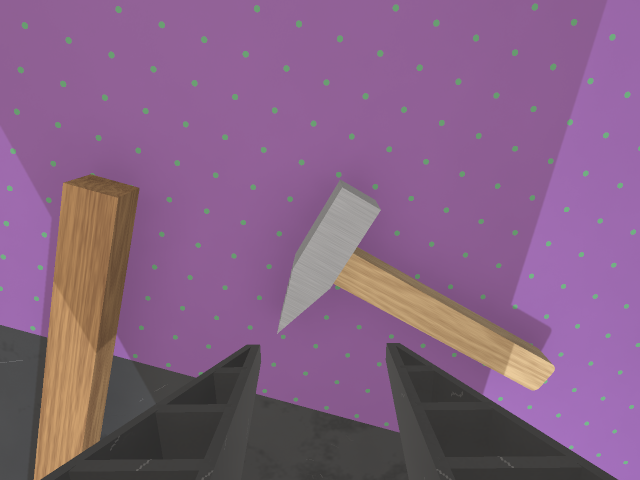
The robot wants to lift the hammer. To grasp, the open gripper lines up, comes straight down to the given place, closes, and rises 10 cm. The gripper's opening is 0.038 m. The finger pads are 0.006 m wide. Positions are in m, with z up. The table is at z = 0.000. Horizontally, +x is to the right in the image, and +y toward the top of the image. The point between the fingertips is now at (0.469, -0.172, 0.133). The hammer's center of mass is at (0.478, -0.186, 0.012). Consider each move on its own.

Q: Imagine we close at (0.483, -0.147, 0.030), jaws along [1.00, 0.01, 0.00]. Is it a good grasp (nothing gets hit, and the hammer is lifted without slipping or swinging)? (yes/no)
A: no

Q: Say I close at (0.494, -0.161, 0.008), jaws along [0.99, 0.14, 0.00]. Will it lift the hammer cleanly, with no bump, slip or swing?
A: No

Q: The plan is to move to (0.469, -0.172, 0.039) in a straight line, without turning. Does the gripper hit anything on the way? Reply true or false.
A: false
